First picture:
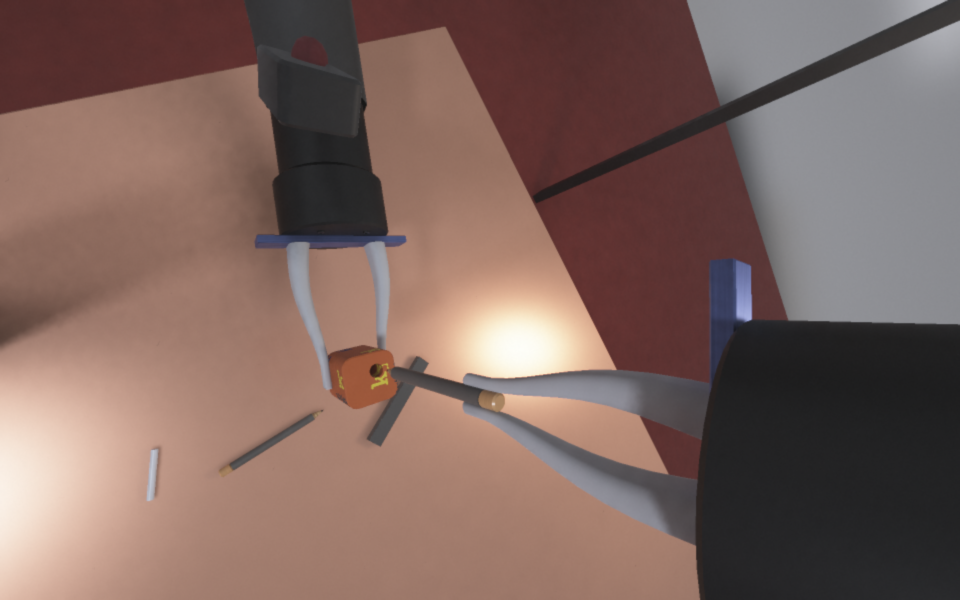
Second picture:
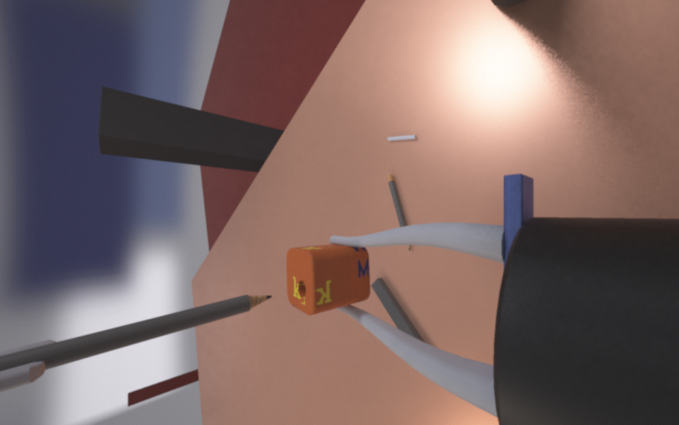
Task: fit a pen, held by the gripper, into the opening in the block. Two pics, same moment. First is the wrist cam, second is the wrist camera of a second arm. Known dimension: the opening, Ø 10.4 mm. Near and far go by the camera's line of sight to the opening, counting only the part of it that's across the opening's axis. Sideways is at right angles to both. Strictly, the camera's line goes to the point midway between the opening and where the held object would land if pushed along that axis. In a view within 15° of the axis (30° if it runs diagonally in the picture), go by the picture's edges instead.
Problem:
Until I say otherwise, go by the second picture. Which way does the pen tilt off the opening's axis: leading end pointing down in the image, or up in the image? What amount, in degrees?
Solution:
Up, 3 deg
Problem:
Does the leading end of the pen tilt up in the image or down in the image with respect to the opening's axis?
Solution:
Up
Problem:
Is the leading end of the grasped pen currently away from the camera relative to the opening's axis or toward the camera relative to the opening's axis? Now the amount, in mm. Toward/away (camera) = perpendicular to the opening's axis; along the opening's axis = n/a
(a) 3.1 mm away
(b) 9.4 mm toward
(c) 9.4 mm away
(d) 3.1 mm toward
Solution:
d
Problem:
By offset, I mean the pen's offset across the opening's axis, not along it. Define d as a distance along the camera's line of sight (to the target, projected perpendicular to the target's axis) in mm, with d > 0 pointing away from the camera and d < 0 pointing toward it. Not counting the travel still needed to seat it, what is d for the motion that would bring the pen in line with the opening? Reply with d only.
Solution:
3.1
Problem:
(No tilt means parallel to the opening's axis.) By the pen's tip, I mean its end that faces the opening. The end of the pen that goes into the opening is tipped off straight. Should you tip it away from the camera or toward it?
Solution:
away
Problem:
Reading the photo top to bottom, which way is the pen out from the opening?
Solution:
Toward the bottom
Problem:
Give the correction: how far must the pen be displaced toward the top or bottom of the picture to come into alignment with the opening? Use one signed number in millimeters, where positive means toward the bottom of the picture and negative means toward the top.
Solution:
-0.9 mm
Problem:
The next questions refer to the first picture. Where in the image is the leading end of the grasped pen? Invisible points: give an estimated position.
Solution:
[387, 370]
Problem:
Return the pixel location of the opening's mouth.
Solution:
[376, 370]
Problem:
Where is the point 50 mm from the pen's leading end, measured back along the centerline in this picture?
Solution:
[427, 381]
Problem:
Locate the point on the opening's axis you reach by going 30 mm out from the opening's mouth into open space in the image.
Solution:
[393, 376]
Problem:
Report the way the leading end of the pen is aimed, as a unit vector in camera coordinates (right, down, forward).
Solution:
[-0.67, 0.01, 0.75]
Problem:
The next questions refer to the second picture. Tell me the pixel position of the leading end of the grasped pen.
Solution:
[271, 296]
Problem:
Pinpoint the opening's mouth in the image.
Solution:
[302, 288]
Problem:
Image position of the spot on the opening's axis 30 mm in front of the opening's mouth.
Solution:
[252, 298]
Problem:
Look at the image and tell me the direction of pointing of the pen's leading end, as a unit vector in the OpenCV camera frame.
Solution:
[0.82, -0.07, 0.57]
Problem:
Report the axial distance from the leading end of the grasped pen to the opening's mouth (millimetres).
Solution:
20.4 mm
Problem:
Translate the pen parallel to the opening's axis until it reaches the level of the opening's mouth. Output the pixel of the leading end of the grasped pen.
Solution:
[304, 289]
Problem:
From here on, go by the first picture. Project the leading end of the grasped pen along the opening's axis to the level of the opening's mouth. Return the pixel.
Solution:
[375, 366]
